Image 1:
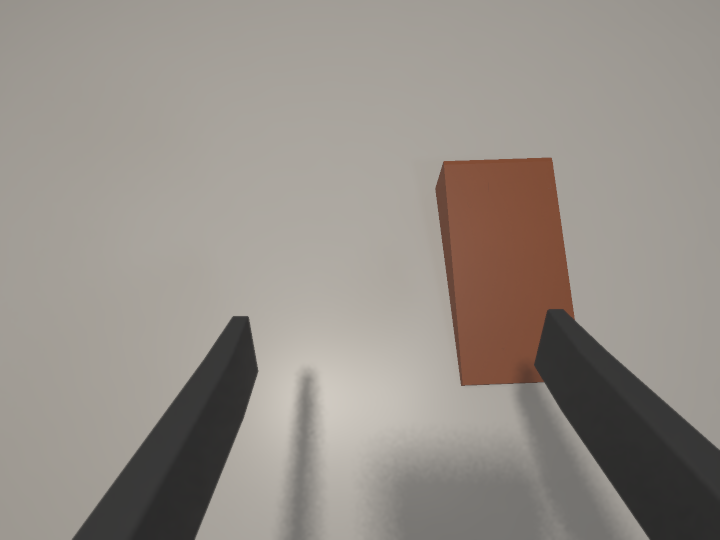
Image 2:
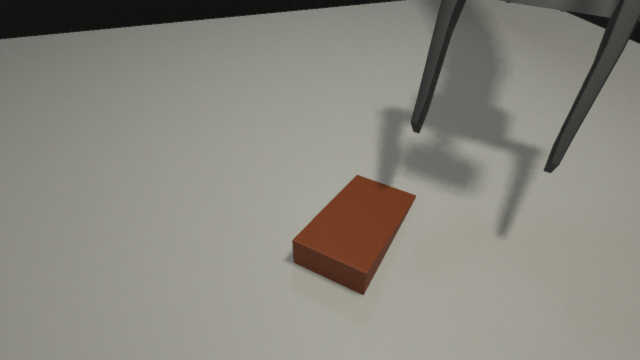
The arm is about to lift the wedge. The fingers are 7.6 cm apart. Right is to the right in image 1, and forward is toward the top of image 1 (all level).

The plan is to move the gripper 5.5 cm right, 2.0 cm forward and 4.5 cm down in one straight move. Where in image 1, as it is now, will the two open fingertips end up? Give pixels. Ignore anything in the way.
(430, 317) and (625, 312)

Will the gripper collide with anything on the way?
No.
